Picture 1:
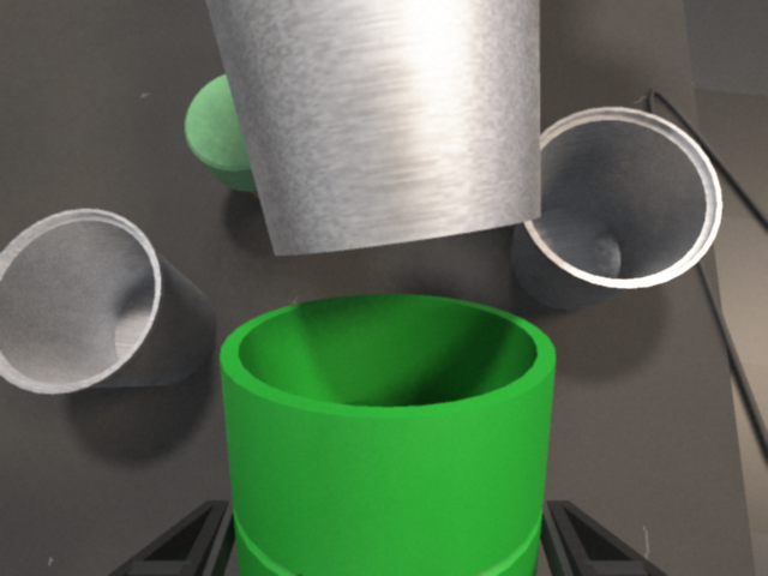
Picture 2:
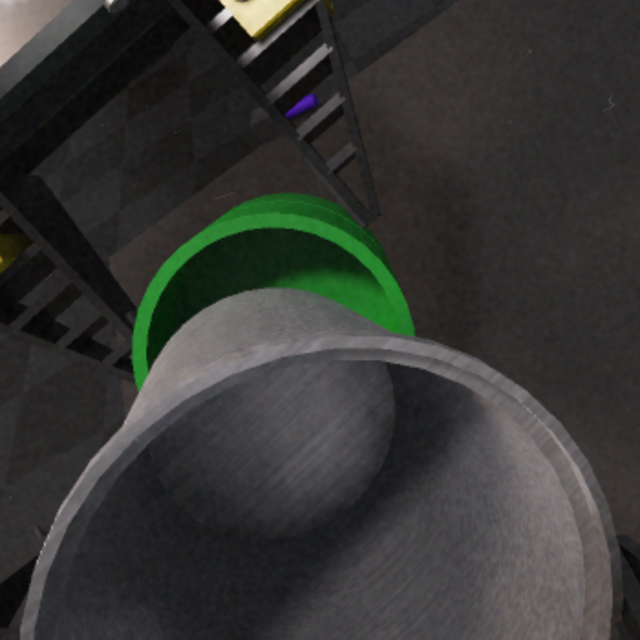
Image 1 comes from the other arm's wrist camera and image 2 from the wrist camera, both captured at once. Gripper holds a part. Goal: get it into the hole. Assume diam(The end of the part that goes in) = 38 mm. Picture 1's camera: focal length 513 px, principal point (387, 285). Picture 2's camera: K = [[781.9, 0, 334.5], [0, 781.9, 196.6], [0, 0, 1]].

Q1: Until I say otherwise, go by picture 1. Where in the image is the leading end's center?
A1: (406, 234)

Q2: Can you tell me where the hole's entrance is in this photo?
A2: (387, 337)

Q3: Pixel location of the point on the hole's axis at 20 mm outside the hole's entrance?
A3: (387, 197)

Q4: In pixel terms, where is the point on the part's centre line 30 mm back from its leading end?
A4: (375, 18)

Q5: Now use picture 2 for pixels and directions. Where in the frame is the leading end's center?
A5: (273, 416)

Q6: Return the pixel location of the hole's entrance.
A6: (274, 354)

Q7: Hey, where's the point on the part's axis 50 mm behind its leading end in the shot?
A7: (340, 629)

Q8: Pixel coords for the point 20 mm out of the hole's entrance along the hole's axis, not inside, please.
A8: (262, 395)

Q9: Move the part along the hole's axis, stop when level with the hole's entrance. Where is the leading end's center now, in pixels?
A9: (280, 385)

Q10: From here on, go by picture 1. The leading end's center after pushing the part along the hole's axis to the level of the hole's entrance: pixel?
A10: (405, 326)

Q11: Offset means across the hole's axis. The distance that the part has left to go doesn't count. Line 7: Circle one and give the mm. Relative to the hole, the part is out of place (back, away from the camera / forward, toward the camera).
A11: Back, away from the camera, 4.6 mm

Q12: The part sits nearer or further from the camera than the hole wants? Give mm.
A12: Further, 4.6 mm.

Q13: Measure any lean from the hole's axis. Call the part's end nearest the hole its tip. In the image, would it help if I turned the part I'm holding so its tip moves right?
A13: No

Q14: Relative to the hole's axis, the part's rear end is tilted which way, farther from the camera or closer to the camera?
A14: Farther

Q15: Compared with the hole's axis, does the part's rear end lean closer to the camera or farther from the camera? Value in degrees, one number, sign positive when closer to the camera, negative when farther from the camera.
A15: -6.8

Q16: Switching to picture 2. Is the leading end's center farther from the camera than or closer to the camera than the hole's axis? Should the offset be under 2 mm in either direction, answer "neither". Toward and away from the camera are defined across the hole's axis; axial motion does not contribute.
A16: Farther

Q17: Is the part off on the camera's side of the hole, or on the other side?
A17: the other side

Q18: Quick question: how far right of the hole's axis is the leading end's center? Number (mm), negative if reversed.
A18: 2.2

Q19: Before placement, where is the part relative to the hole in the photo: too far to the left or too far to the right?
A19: It's too far to the right.
